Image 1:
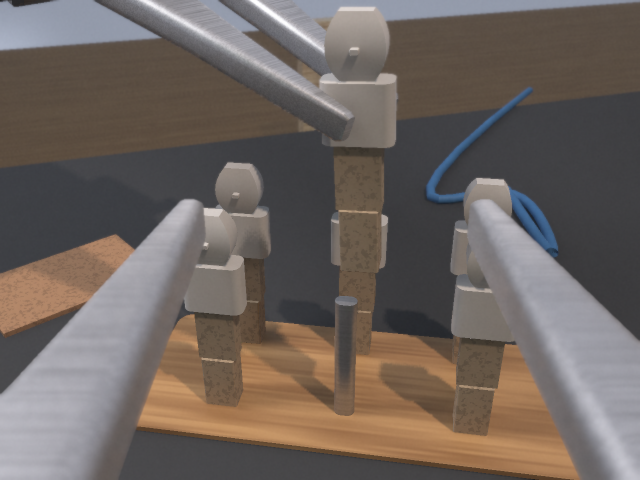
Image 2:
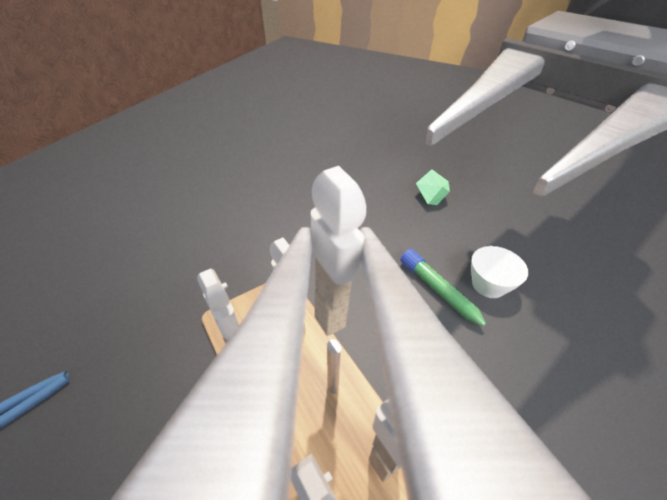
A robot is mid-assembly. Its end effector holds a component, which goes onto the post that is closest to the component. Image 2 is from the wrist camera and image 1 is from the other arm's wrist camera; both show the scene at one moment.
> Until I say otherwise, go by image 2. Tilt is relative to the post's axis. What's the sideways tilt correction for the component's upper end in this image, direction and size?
Left, 2°
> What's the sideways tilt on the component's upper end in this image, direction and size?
Right, 2°
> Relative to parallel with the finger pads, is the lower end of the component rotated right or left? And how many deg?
2° left
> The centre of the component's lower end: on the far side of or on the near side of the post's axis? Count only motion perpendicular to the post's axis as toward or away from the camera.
far side
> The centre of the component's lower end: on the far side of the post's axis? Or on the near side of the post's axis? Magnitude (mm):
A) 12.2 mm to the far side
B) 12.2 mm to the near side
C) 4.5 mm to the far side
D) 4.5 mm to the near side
C
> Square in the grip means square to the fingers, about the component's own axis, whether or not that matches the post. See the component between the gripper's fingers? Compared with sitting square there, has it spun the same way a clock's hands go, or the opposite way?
It has spun the opposite way to a clock's hands, by 31°.
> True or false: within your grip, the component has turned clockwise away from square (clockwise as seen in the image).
False
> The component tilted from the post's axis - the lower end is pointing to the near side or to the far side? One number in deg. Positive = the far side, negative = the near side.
1
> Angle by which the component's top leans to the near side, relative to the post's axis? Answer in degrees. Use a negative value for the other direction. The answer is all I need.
1
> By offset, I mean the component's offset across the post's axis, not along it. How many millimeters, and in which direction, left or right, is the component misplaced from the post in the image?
2.0 mm, left
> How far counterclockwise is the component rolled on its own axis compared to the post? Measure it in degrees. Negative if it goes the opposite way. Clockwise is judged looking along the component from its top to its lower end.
-2
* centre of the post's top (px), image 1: (346, 300)
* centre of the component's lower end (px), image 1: (361, 264)
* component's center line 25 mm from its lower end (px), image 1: (360, 197)
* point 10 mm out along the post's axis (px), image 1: (346, 276)
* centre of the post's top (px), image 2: (333, 346)
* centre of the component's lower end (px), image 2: (329, 321)
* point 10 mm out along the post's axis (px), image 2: (333, 336)
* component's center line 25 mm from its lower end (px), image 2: (331, 290)
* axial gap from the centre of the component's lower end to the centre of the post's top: 16.0 mm
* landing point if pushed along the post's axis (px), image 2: (329, 338)
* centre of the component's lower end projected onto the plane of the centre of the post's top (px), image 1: (359, 303)
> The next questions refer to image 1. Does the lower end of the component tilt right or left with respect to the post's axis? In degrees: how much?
2° right
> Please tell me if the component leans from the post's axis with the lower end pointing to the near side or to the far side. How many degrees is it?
1° to the far side
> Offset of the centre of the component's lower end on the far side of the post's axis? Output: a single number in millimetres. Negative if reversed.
-1.3
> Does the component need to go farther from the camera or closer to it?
Farther from the camera, by 1.3 mm.
